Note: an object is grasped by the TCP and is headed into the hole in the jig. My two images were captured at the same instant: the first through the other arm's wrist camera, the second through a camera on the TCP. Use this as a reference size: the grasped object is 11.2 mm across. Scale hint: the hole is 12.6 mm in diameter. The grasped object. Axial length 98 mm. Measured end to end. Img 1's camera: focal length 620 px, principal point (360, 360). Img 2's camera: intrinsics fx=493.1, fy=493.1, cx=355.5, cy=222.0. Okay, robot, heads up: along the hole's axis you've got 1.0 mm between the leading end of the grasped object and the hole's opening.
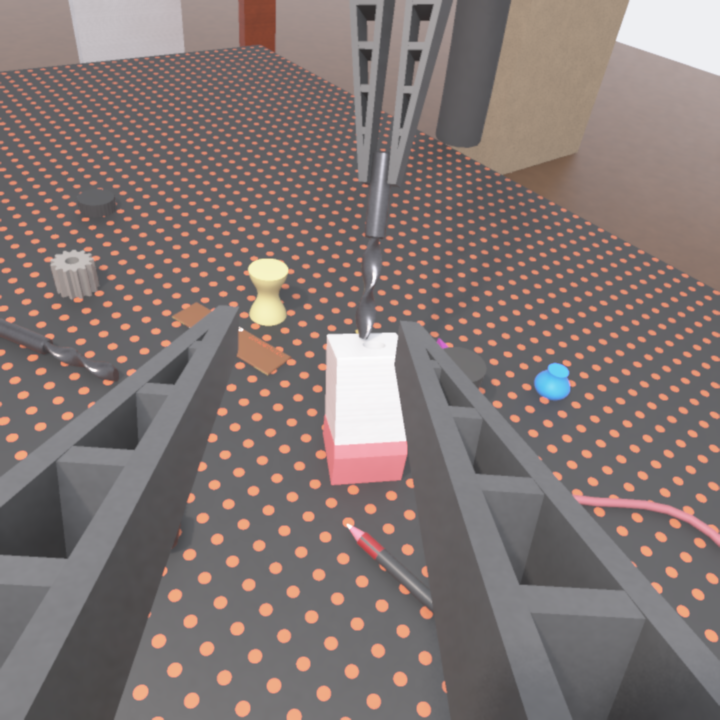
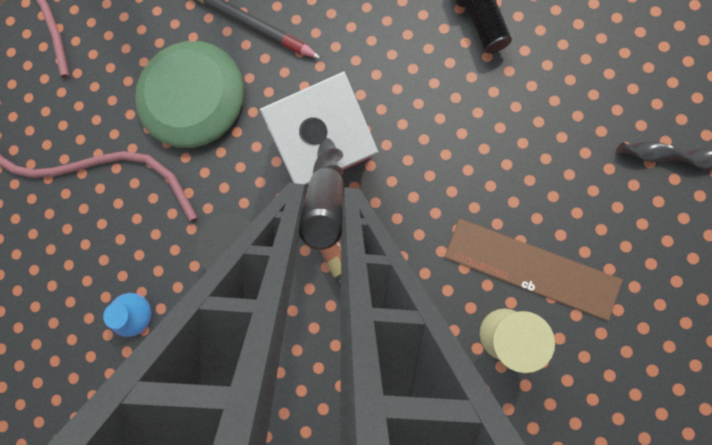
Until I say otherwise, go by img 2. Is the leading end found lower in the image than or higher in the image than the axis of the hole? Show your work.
Leading end at (330, 149), hole at (313, 131)
Gap along the axis ≈ 1.0 mm
Pushed straight in, it lands at (330, 149)
Its miss has a component of 17.7 px toward the bottom of the picture
Scale that way ≈ 2.31 px/mm
Offset = 17.7 / 2.31 = 7.7 mm
Final answer: lower

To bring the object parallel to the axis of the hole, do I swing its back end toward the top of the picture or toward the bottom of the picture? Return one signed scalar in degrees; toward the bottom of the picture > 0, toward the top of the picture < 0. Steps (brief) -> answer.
Leading end at (330, 149)
50 mm back along its center line: (326, 180)
If it were straight, that would be at (331, 155)
The difference has a component of 25.0 px toward the bottom of the picture
At about 2.94 px/mm, that's 25.0 / 2.94 = 8.5 mm
Its back end leans asin(8.5 / 50) = 10° that way, so its leading end points toward the top of the picture
Final answer: -10
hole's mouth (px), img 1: (374, 345)
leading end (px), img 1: (363, 337)
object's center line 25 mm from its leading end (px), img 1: (368, 292)
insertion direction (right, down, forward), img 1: [-0.04, 0.93, 0.36]
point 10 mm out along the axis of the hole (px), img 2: (312, 131)
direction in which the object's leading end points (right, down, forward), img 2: [-0.02, -0.35, 0.94]
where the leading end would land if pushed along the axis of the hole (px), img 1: (363, 339)
